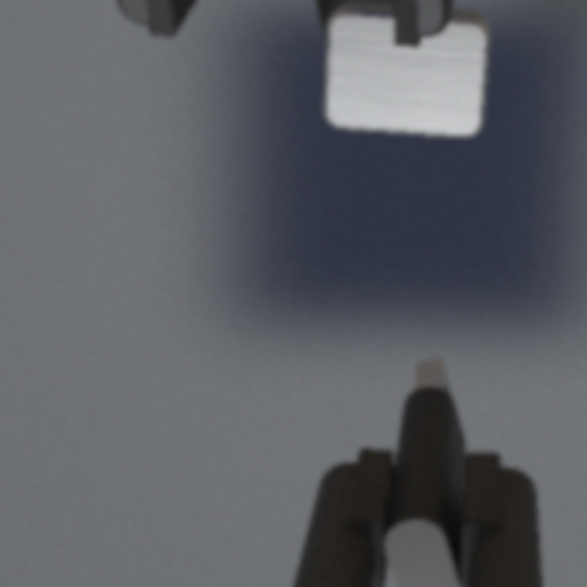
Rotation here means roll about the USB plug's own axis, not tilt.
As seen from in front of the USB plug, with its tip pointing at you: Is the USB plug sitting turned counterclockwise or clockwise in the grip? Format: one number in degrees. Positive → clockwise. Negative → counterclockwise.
16
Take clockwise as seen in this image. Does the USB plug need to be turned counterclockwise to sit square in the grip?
No
